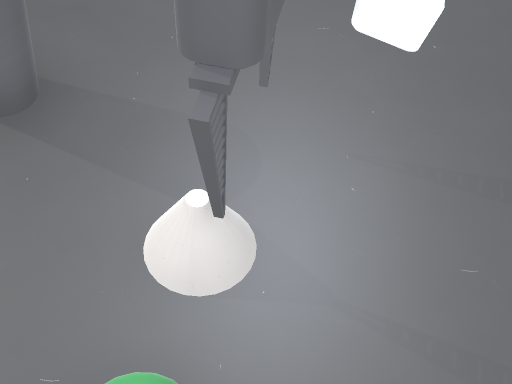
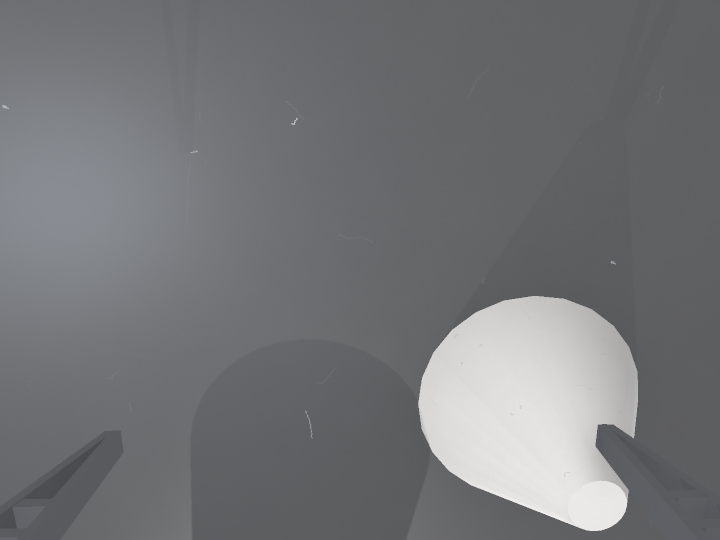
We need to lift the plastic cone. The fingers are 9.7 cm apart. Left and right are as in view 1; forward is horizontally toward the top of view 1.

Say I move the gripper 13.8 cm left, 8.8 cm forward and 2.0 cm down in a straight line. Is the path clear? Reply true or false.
false
